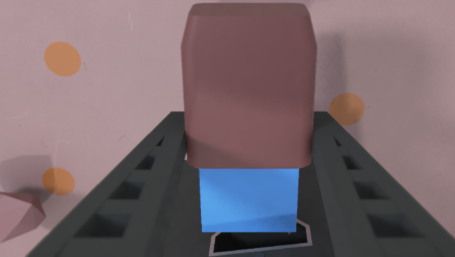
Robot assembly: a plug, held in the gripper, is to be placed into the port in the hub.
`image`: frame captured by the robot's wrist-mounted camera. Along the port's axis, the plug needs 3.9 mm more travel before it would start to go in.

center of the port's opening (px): [260, 234]
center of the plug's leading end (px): [249, 220]
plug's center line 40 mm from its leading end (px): [249, 50]
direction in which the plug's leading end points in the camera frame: [0.00, 0.93, 0.37]
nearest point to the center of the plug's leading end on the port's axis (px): [257, 220]

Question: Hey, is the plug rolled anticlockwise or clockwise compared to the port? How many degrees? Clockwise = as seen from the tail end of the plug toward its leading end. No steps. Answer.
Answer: anticlockwise, 1.2°

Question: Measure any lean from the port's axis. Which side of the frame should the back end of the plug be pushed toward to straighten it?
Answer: Left

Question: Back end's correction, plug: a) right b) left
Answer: b

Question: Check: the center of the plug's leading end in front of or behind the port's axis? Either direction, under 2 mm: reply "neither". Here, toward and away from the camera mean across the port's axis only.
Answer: neither

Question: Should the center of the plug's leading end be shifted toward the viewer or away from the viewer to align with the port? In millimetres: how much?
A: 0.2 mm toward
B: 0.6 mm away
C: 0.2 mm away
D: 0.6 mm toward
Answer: D
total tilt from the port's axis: 8.6°
